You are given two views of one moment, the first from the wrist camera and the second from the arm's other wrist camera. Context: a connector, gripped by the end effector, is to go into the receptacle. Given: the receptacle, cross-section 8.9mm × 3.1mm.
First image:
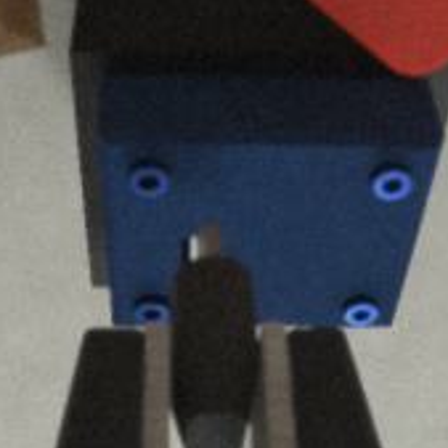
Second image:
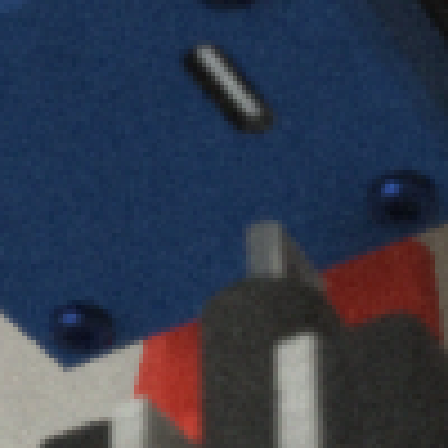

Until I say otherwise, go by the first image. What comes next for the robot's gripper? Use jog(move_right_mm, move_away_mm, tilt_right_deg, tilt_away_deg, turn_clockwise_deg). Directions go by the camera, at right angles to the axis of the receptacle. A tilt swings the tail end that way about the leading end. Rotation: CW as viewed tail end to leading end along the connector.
jog(-1.8, 9.4, 0, 0, -2)
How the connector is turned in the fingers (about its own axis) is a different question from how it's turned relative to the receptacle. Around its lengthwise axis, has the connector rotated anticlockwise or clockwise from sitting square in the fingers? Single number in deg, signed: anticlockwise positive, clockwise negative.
-2
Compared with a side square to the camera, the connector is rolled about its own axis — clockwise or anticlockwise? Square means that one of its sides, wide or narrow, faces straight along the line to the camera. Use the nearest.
clockwise
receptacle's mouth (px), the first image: [193, 260]
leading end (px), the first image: [208, 248]
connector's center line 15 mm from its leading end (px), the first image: [212, 359]
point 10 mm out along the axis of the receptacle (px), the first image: [195, 325]
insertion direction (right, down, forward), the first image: [0.00, -0.83, 0.56]
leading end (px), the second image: [286, 257]
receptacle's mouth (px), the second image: [229, 90]
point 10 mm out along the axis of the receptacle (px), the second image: [231, 202]
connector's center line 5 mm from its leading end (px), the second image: [289, 316]
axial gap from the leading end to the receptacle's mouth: 0.0067 m
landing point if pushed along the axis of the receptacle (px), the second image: [283, 185]
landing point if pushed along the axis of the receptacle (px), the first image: [207, 205]
